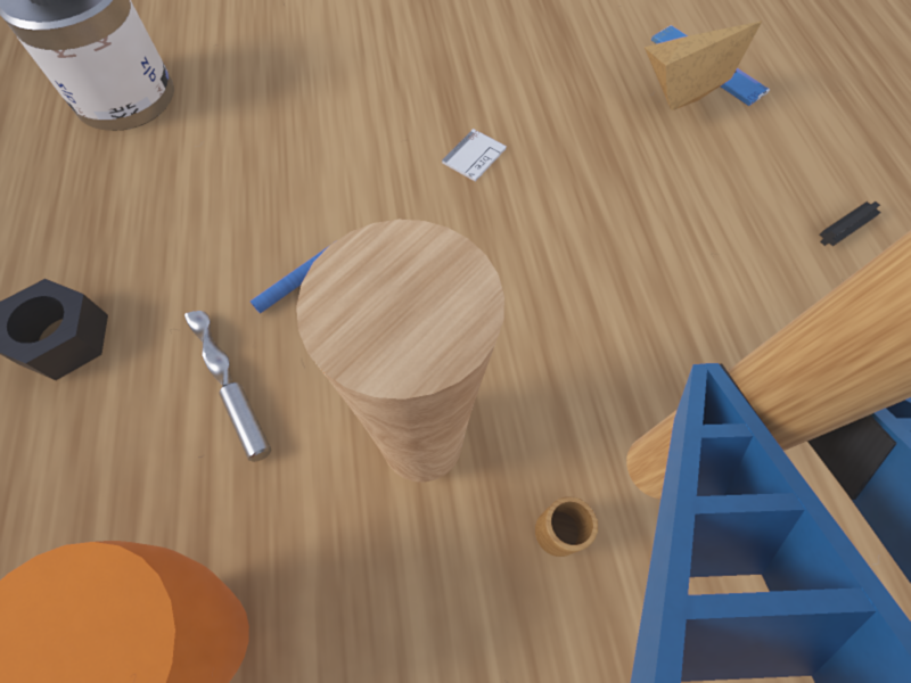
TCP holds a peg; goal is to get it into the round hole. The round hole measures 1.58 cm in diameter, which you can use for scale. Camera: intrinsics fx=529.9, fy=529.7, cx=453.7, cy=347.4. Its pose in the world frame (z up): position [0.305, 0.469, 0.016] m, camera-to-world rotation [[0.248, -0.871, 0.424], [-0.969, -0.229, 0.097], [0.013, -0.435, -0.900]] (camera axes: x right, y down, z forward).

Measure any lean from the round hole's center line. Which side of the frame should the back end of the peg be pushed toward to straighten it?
Left
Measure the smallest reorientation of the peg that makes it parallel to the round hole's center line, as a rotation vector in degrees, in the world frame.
[-2, 0, 0]
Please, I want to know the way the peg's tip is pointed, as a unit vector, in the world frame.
[-0.01, 0.04, -1.00]
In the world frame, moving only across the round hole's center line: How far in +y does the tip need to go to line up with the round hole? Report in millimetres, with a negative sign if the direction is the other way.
0.1
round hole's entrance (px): (572, 523)
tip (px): (658, 466)
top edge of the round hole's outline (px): (570, 501)
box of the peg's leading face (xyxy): [626, 435, 690, 499]
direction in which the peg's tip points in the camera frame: [-0.05, 0.43, 0.90]
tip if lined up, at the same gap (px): (657, 467)
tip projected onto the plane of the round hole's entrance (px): (572, 522)
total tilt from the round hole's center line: 2°
